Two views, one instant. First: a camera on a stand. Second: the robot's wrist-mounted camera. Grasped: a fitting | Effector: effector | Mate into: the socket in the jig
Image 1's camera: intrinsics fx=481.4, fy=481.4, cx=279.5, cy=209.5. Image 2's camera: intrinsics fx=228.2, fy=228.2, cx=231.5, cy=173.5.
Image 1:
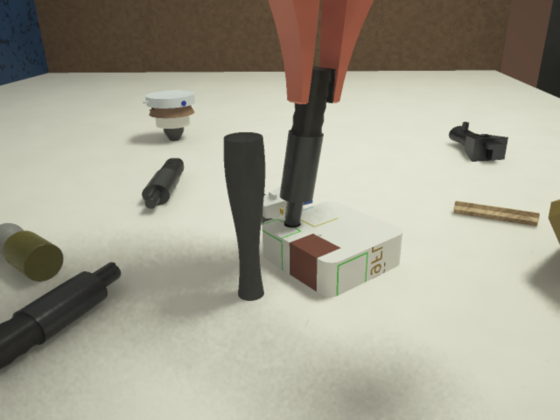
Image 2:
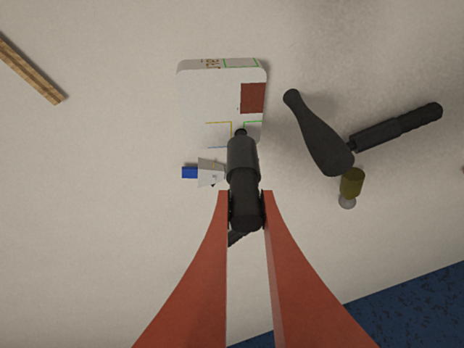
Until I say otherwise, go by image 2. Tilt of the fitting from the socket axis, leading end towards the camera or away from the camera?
away
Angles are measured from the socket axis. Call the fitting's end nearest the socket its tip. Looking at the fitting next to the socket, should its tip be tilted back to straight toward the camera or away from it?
Its tip should be tilted back toward the camera.
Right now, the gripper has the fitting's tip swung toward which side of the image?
Right
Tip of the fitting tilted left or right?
Right
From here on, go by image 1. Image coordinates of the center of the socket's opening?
(292, 224)
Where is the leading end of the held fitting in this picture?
(292, 223)
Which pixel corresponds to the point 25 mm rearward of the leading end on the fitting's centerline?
(297, 187)
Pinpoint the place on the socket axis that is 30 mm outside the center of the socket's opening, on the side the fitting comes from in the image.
(291, 181)
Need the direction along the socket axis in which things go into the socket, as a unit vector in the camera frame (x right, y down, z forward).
[0.02, 0.92, 0.40]
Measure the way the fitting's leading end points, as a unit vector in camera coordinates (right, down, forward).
[-0.13, 0.91, 0.40]
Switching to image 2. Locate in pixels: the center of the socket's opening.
(240, 133)
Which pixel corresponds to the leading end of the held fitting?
(240, 134)
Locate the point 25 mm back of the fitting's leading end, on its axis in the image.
(241, 149)
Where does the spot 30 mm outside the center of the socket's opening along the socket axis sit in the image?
(246, 154)
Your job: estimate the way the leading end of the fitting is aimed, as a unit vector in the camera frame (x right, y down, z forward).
[0.00, -0.62, 0.79]
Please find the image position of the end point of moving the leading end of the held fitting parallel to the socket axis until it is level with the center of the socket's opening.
(240, 133)
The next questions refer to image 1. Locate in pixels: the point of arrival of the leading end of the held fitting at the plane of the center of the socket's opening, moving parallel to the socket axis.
(292, 224)
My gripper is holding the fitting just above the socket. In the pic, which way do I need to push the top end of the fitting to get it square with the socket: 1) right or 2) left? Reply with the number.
2
